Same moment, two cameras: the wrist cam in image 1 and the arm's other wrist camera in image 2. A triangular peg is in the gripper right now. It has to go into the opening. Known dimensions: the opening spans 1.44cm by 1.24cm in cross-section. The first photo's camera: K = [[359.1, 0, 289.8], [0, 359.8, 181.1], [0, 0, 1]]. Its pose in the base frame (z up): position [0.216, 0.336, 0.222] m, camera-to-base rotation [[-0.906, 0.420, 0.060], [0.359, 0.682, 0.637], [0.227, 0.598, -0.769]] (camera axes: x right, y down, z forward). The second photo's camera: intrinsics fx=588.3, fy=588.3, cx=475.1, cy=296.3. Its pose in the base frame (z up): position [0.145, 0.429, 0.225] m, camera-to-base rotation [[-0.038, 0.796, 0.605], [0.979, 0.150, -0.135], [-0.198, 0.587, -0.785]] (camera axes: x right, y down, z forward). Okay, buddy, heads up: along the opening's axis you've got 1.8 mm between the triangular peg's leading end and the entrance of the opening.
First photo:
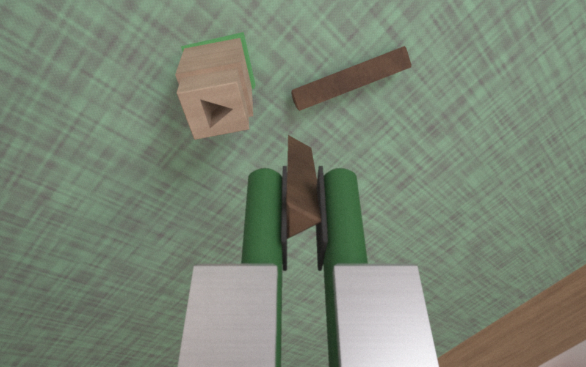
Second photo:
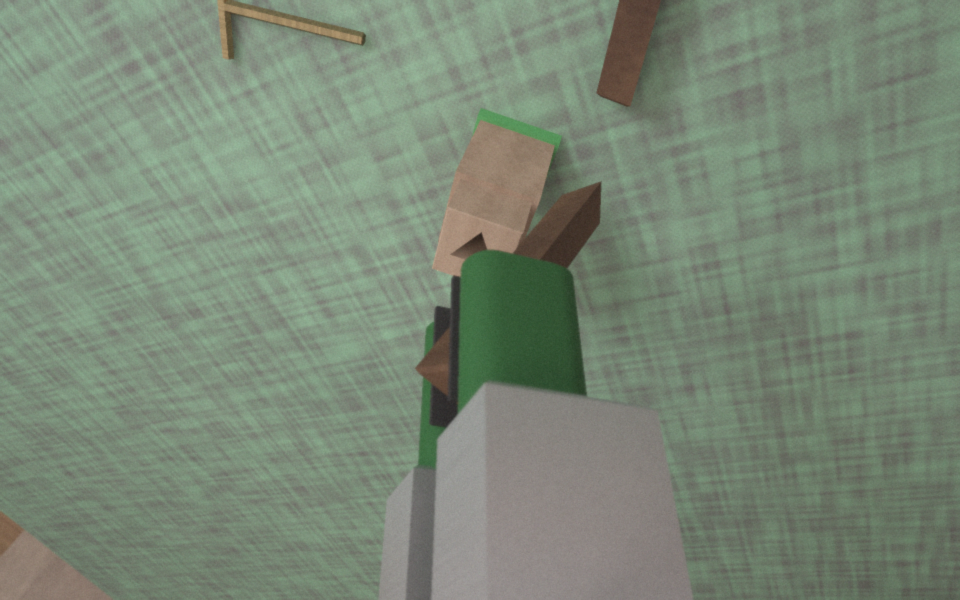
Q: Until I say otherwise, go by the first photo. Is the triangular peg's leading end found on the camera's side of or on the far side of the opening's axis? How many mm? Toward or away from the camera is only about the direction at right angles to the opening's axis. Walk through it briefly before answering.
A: The first photo: leading end at (295, 147), opening at (214, 112)
The second photo: leading end at (588, 198), opening at (475, 252)
Let g be the gap along the axis, d the offset away from the first photo's camera, and s the offset to the right in the first photo
s ≈ 35.1 mm
In the first photo it looks 10.3 mm out along the axis: 0.47 g + 0.86 d - 0.2 s = 10.3
In the second photo it looks -23.6 mm out along the axis: 0.66 g + 0.08 d - 0.75 s = -23.6
Solving: g = 1.8 mm, d = 19.2 mm
Final answer: 19.2 mm to the far side
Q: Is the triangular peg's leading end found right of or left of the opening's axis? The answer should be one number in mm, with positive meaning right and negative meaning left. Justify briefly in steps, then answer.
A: Leading end at (295, 147), opening at (214, 112)
Gap along the axis ≈ 1.8 mm
Pushed straight in, it lands at (295, 145)
Its miss has a component of 78.0 px right
Scale that way ≈ 2.22 px/mm
Offset = 78.0 / 2.22 = 35.1 mm
Final answer: 35.1
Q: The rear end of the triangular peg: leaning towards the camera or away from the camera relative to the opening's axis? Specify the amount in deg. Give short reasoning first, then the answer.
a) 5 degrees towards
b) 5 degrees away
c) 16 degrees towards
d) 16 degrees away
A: If it were straight, the triangular peg would be seen about 34° from end-on
It's seen about 18° from end-on
Its rear end leans 34 - 18 = 16° towards the camera, so its leading end points away from the camera
Final answer: c
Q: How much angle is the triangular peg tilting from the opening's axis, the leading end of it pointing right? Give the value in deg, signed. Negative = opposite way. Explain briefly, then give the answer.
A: Leading end at (295, 147)
50 mm back along its center line: (297, 191)
If it were straight, that would be at (312, 223)
The difference has a component of 14.8 px left
At about 2.83 px/mm, that's 14.8 / 2.83 = 5.2 mm
Its rear end leans asin(5.2 / 50) = 6° that way, so its leading end points right
Final answer: 6
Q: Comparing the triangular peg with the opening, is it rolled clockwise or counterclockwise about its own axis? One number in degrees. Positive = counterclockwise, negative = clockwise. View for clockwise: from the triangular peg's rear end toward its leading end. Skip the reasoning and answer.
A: -9
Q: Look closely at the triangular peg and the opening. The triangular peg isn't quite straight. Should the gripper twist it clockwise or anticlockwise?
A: anticlockwise
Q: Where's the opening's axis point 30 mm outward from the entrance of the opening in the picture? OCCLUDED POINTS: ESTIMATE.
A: (210, 151)
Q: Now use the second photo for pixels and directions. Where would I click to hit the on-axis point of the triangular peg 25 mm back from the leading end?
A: (548, 250)
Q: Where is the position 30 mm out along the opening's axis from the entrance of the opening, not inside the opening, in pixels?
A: (449, 321)
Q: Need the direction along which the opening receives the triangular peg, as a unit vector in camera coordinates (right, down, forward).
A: [0.23, -0.67, 0.71]
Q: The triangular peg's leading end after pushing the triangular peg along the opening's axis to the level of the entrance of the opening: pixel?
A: (589, 194)
